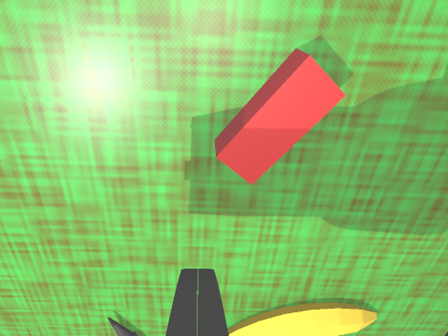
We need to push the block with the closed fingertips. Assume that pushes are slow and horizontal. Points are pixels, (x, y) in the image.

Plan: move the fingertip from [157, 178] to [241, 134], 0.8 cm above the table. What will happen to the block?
It slides along with almost no turn.
